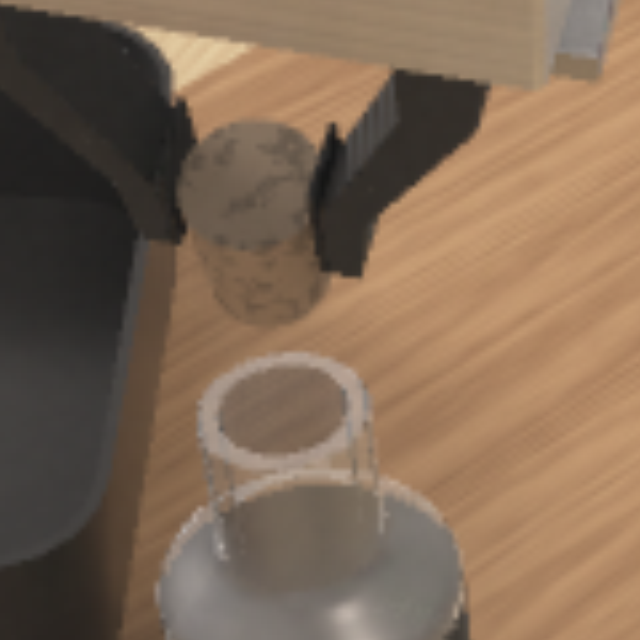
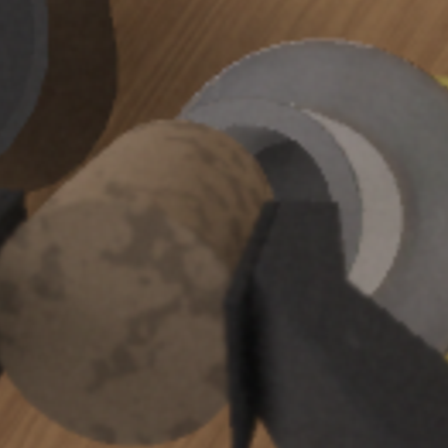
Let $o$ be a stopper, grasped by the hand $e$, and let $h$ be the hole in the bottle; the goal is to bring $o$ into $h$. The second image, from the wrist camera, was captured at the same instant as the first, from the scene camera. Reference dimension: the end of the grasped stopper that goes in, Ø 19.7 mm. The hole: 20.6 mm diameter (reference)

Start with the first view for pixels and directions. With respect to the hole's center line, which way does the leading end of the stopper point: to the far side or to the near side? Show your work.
If it were straight, the stopper would be seen about 51° from end-on
It's seen about 29° from end-on
Its rear end leans 51 - 29 = 22° to the near side, so its leading end points to the far side
So: Far side
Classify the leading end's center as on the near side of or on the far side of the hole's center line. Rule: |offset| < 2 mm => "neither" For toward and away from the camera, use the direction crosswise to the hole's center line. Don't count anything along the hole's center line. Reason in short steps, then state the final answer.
The first view: leading end at (271,273), hole at (282,409)
The second view: leading end at (180,211), hole at (244,215)
Let g be the gap along the axis, d the offset away from the first view's camera, and s the offset to the right in the first view
s ≈ 1.5 mm
In the first view it looks 20.2 mm out along the axis: 0.74 g + 0.67 d = 20.2
In the second view it looks -0.1 mm across the axis (down is positive): -0.92 d - 0.4 s = -0.1
Solving: g = 27.8 mm, d = -0.5 mm
So: neither
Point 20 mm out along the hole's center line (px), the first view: (267,312)
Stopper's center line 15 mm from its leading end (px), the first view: (260,223)
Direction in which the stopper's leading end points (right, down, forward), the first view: [0.18, 0.37, 0.91]
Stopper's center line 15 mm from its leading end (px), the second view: (146,272)
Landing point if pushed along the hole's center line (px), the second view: (257,215)
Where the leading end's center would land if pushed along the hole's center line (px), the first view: (292,410)
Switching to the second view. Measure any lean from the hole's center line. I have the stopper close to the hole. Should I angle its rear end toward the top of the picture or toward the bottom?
Top
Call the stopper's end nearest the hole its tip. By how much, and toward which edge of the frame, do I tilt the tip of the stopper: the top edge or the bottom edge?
21° toward the bottom edge
